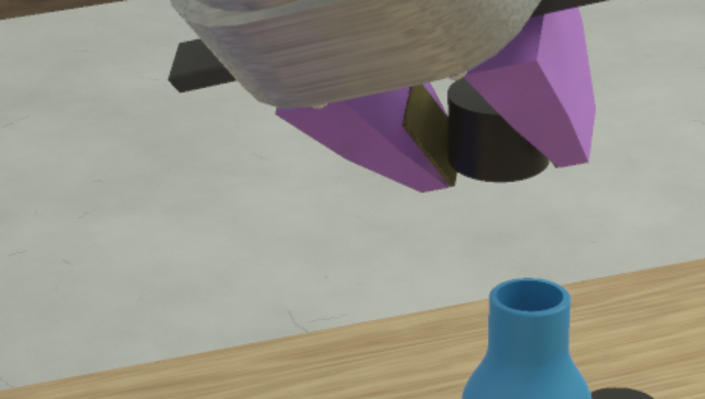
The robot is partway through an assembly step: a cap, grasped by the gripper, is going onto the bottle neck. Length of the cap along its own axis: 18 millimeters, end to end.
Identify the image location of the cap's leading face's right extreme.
[549, 160]
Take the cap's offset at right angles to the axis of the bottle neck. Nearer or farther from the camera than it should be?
farther
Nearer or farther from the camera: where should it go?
nearer
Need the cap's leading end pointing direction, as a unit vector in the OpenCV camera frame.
[-0.04, 0.87, 0.50]
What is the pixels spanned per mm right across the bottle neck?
4.0
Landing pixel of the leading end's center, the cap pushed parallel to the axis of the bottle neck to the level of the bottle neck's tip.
[496, 281]
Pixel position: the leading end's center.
[499, 159]
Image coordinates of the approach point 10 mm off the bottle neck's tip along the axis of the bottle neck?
[530, 259]
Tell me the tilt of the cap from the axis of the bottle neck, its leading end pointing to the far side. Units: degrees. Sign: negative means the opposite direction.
3
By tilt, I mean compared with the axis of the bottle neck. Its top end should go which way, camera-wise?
Away from the camera.
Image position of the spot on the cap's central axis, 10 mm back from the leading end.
[499, 122]
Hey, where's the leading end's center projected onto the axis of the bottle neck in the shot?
[533, 172]
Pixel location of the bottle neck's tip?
[529, 295]
